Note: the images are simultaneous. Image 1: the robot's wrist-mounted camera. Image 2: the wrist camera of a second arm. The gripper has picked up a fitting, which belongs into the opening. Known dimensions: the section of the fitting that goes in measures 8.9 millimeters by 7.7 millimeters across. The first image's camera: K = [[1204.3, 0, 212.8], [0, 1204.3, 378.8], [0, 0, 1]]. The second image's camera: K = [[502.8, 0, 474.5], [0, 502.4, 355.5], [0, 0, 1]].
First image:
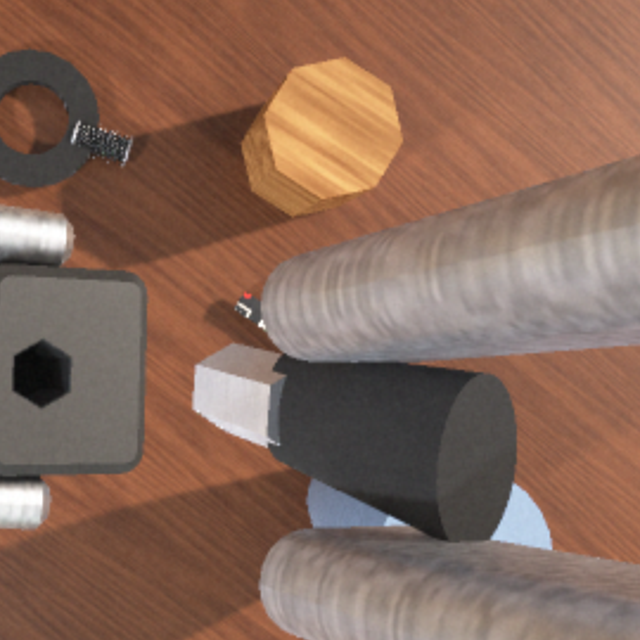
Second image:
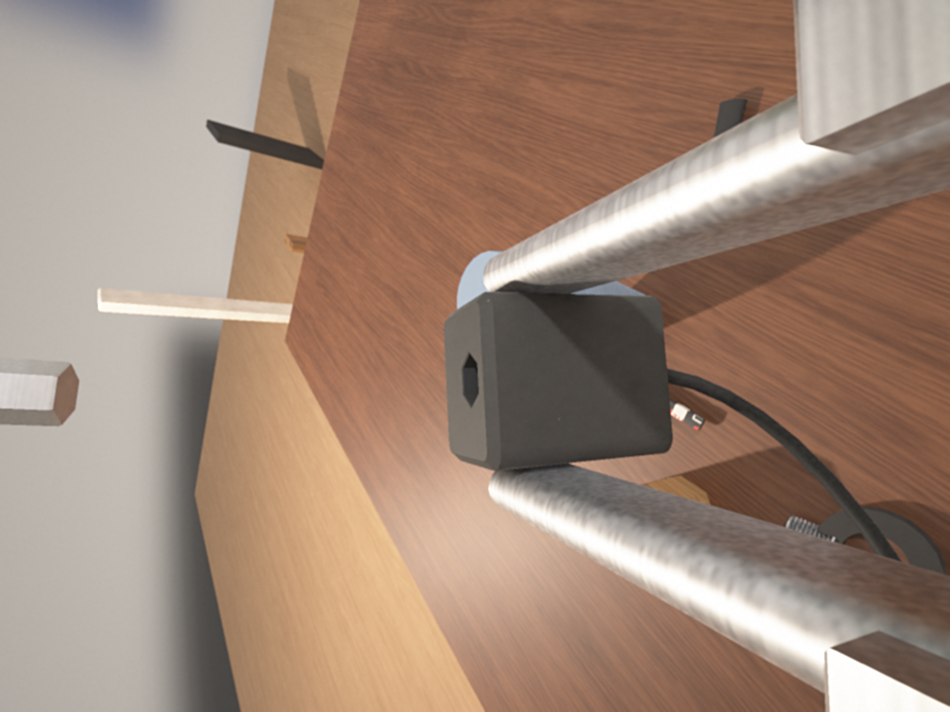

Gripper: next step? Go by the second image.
Tilt the fitting's rear end 6.0 degrees down in the image, pivoting on its tip. Then push it straight in.
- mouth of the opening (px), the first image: (42, 373)
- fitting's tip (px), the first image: (227, 386)
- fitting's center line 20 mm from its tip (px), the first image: (331, 418)
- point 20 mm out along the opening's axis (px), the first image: (91, 377)
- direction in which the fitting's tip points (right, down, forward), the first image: [-0.43, -0.13, 0.89]
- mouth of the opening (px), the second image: (469, 379)
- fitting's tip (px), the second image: (66, 394)
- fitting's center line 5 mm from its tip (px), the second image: (21, 391)
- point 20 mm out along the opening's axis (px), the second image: (354, 383)
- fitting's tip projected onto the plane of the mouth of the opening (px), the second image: (469, 379)
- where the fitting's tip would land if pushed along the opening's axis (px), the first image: (41, 373)
